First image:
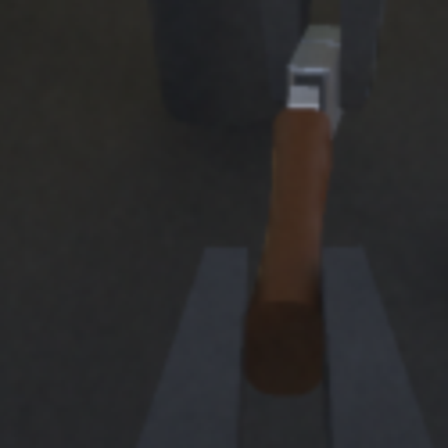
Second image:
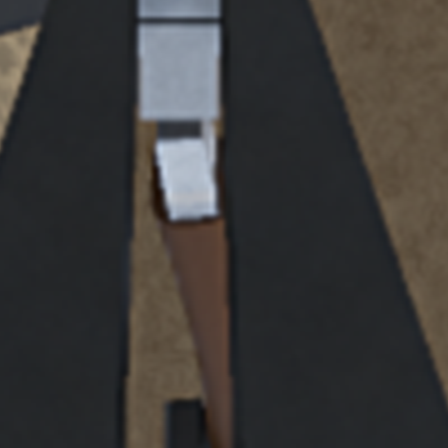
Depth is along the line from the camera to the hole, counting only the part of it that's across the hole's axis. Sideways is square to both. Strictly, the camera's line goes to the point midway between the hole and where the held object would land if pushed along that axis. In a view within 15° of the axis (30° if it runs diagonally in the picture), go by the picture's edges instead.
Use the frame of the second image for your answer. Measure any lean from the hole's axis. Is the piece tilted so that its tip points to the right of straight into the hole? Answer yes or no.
no
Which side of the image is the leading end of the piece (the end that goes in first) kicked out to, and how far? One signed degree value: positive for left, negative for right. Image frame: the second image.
8°
